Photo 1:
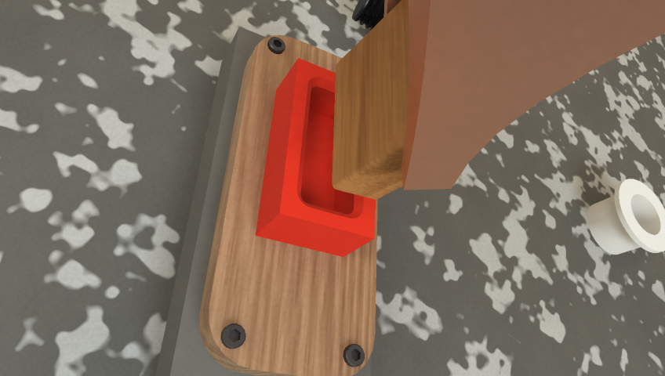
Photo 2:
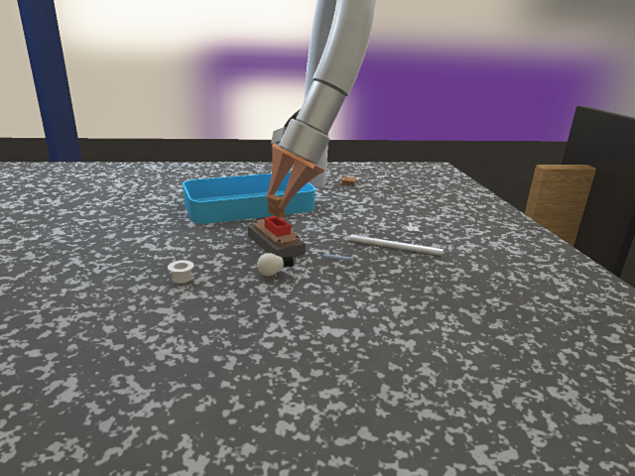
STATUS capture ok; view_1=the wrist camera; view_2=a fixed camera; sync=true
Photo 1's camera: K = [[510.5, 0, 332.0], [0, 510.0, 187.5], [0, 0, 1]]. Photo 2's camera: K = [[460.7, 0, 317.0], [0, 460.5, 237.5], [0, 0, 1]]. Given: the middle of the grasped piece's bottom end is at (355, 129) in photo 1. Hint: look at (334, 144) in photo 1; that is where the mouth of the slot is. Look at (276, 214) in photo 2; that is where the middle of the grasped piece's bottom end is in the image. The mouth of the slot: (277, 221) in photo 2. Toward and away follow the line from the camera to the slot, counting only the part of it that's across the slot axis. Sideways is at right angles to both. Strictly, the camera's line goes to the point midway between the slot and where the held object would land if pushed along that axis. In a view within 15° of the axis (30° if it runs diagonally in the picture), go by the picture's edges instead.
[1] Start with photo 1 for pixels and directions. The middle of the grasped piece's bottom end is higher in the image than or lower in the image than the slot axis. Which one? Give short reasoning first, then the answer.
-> Leading end at (355, 129), slot at (334, 144)
Gap along the axis ≈ 9.3 mm
Pushed straight in, it lands at (334, 150)
Its miss has a component of 4.1 px toward the bottom of the picture
Scale that way ≈ 4.57 px/mm
Offset = 4.1 / 4.57 = 0.9 mm
So: lower

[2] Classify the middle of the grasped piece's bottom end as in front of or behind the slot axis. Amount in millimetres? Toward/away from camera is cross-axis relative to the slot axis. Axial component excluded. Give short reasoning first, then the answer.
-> Photo 1: leading end at (355, 129), slot at (334, 144)
Photo 2: leading end at (276, 214), slot at (277, 221)
Let g be the gap along the axis, d the offset away from photo 1's camera, and s the offset downward in photo 1
s ≈ 0.9 mm
In photo 1 it looks 5.1 mm out along the axis: 0.65 g + 0.76 d = 5.1
In photo 2 it looks 9.2 mm out along the axis: 0.92 g - 0.38 d + 0.05 s = 9.2
Solving: g = 9.4 mm, d = -1.3 mm
So: in front, 1.3 mm

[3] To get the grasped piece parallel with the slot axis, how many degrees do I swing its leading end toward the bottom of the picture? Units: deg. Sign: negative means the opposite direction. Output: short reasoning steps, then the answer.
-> Leading end at (355, 129)
10 mm back along its center line: (384, 108)
If it were straight, that would be at (382, 104)
The difference has a component of 4.7 px toward the bottom of the picture
At about 5.32 px/mm, that's 4.7 / 5.32 = 0.9 mm
Its rear end leans asin(0.9 / 10) = 5° that way, so its leading end points toward the top of the picture
So: +5
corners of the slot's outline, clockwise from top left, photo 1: (314, 80), (361, 98), (356, 213), (302, 198)
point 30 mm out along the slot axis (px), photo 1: (415, 64)
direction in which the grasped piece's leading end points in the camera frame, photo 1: [-0.51, 0.31, 0.80]
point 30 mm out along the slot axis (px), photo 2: (277, 201)
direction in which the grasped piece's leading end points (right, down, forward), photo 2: [0.05, 0.92, 0.39]
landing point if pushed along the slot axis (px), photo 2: (276, 221)

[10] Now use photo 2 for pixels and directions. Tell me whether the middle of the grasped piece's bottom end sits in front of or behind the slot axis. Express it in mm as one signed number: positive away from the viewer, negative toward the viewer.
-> +1.4

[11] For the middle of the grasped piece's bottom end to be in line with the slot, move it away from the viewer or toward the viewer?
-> toward
